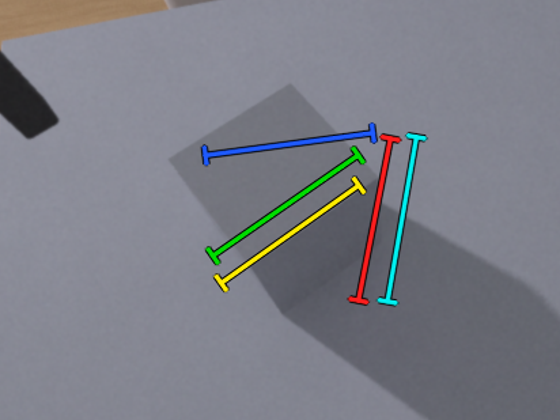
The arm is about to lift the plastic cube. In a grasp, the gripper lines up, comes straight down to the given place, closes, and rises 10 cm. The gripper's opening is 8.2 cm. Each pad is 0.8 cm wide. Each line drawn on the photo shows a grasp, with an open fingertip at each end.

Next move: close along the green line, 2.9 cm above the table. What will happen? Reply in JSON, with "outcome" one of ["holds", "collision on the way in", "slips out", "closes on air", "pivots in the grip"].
{"outcome": "holds"}
